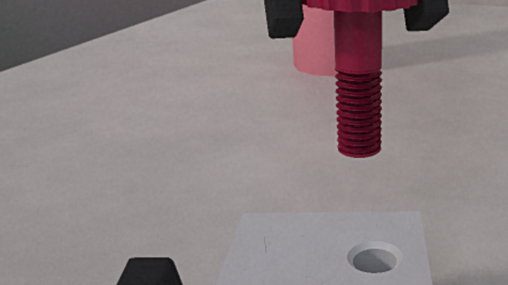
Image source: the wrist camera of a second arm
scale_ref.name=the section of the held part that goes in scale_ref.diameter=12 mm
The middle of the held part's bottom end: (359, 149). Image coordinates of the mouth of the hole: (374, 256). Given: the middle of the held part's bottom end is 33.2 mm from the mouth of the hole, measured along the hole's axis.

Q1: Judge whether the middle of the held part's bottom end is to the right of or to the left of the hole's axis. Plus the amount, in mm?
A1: left, 4 mm
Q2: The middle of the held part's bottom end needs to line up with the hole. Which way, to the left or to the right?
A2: right
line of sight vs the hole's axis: 55.4°
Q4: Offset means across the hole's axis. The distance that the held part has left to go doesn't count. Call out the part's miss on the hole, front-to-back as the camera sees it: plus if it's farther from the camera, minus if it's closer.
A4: +2 mm
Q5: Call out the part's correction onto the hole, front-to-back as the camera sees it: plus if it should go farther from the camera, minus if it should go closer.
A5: -2 mm
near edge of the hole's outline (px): (375, 269)
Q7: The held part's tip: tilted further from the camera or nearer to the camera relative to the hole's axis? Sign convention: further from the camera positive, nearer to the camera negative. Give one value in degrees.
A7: 0.0
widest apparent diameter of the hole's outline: 44 px
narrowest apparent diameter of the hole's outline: 25 px
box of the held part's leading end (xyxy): [337, 141, 381, 158]
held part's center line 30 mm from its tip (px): (358, 37)
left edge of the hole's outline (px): (352, 256)
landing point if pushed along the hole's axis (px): (360, 253)
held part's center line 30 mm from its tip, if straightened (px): (358, 37)
